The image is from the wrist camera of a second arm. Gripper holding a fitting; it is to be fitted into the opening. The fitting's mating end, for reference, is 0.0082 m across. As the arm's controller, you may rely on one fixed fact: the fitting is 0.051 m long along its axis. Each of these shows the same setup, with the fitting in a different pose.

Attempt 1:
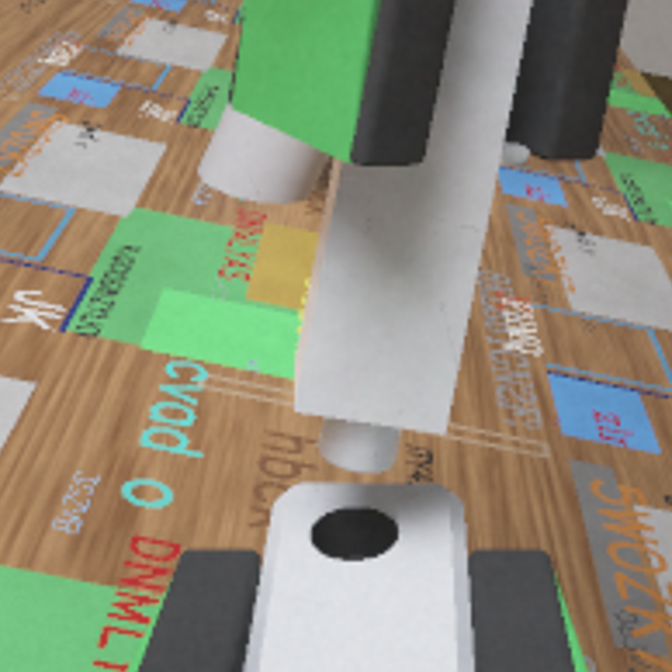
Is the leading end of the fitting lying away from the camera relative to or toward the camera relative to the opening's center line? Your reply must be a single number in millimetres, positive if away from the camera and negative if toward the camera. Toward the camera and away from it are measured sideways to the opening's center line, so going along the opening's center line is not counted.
0
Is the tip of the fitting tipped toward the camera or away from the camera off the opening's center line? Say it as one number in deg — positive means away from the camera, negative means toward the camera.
-5
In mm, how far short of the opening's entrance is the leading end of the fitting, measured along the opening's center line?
9 mm

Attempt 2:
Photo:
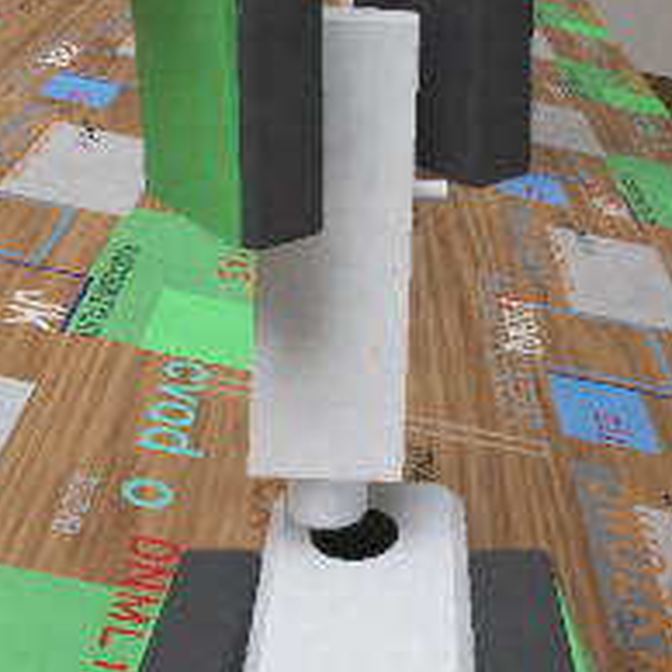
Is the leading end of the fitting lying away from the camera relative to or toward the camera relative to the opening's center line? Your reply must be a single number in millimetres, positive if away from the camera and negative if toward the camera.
-1
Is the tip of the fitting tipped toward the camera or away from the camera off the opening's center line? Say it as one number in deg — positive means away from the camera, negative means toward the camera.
-6
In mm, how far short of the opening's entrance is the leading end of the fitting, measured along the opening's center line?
3 mm

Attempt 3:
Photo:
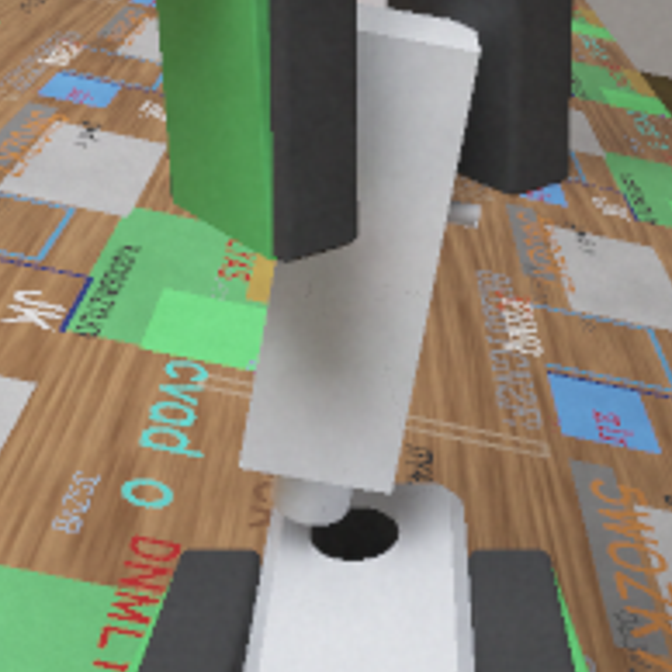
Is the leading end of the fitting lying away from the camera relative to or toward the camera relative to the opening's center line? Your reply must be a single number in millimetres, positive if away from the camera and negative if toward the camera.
-1
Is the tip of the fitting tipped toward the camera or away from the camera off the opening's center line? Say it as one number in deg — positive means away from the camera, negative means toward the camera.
1
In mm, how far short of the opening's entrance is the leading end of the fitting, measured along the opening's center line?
4 mm

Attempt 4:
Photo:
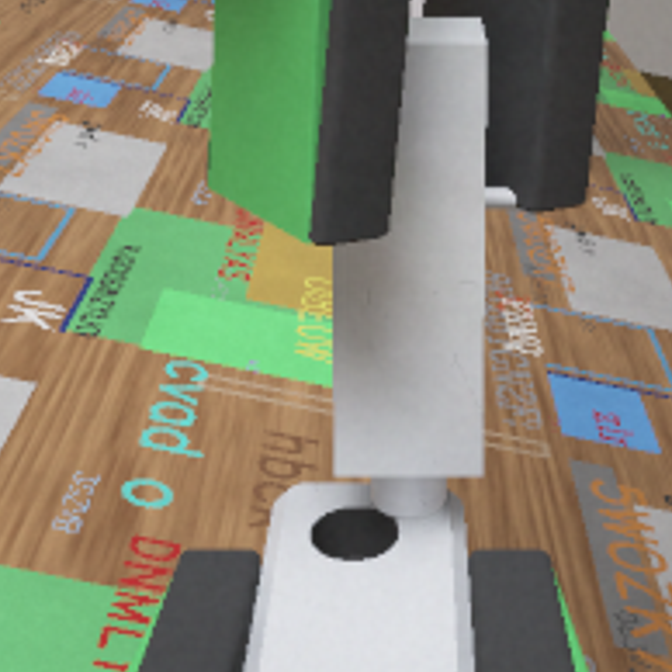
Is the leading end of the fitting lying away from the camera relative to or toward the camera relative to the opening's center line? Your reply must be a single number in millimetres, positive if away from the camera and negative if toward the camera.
4
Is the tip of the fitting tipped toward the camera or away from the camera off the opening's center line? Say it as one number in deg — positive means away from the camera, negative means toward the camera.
0
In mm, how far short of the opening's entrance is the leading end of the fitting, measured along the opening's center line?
1 mm

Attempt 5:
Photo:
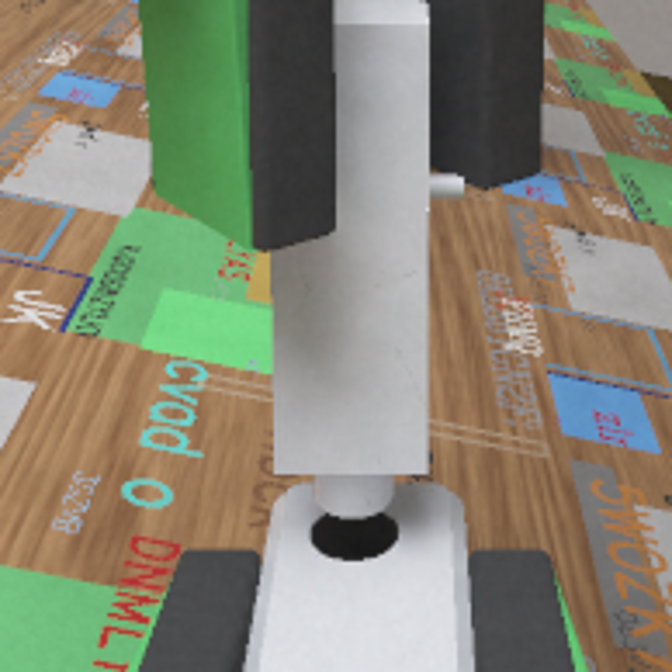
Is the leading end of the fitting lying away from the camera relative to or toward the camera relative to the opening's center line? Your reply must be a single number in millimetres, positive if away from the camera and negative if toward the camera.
0
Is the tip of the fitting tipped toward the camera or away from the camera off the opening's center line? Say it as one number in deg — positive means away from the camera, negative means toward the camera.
0
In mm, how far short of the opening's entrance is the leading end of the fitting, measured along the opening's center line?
4 mm

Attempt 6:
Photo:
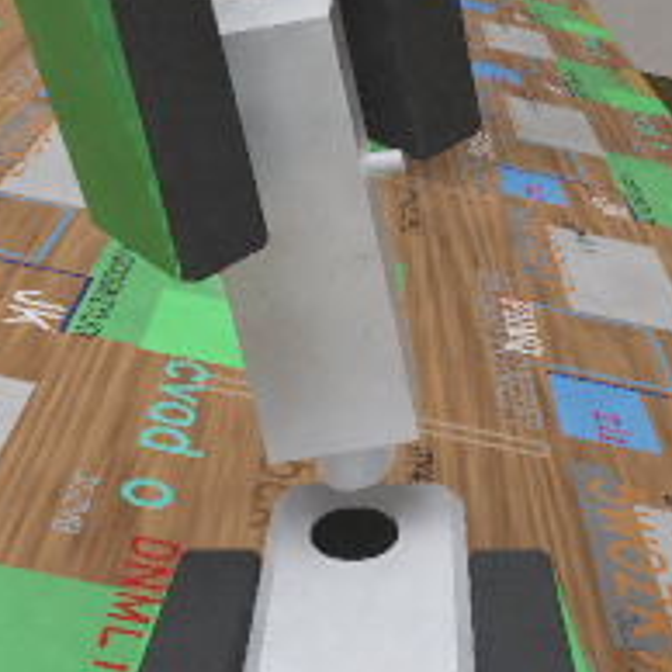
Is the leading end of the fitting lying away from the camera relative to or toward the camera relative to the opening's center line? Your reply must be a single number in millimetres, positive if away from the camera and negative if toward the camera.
1
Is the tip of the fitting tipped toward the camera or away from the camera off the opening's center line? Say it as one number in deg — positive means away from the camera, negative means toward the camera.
7
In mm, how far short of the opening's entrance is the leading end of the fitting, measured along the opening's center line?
7 mm

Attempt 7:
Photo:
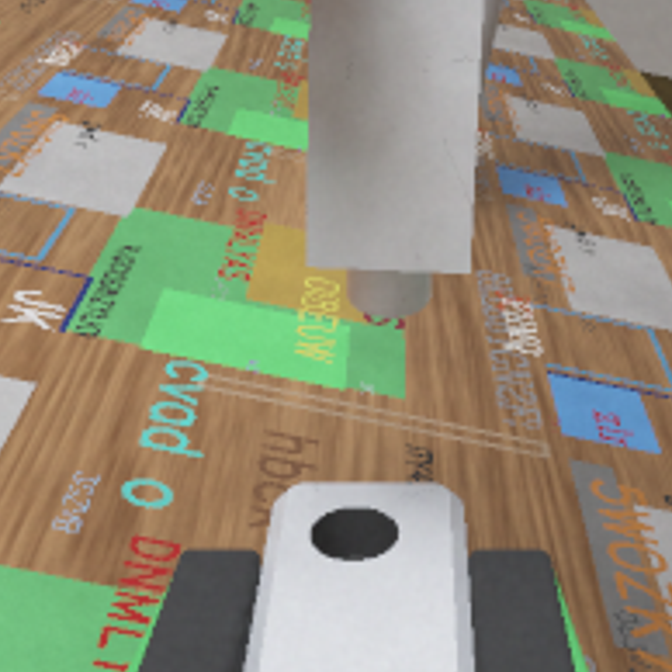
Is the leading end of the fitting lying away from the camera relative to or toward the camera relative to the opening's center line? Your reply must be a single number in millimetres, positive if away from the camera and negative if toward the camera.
-5
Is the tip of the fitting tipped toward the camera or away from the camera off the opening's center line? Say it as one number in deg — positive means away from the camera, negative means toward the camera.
5
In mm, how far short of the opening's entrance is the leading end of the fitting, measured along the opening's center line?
28 mm

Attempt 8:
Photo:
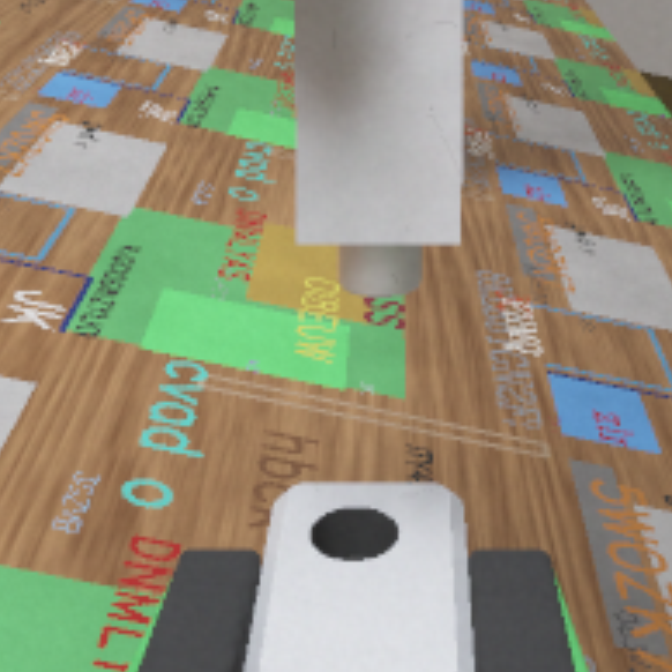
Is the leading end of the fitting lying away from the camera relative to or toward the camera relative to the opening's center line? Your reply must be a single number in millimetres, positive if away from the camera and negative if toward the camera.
-5
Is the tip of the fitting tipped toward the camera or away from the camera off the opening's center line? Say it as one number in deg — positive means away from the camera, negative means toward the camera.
-1
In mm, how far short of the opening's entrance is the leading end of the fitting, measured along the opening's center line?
29 mm
